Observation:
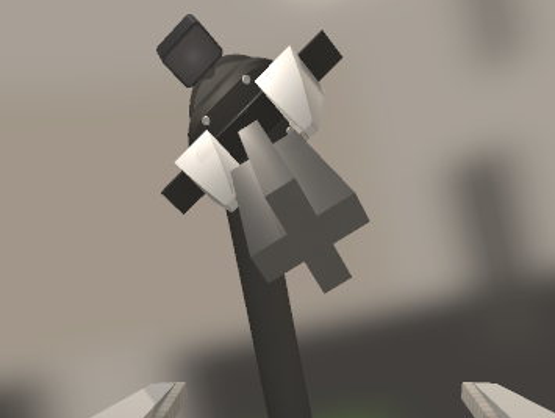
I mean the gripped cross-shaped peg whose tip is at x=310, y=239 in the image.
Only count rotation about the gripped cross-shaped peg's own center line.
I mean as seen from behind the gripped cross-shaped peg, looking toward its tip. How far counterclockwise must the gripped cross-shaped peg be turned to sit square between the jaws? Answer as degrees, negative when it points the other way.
-11.6
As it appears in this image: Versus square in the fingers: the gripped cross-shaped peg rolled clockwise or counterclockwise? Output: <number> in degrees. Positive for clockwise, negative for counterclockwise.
11.6
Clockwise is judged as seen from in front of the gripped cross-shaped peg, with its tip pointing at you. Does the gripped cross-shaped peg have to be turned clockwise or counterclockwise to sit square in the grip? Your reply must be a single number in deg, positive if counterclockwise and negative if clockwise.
11.6
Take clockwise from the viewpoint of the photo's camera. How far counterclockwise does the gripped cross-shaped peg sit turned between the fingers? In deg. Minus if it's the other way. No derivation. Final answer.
-11.6
